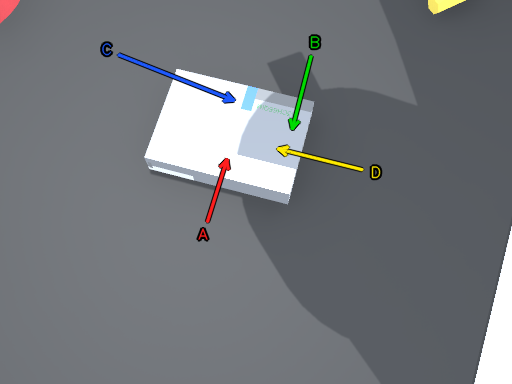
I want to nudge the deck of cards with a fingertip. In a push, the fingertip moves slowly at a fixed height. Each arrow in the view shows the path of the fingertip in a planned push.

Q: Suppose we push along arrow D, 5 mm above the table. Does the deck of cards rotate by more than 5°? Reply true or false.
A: false
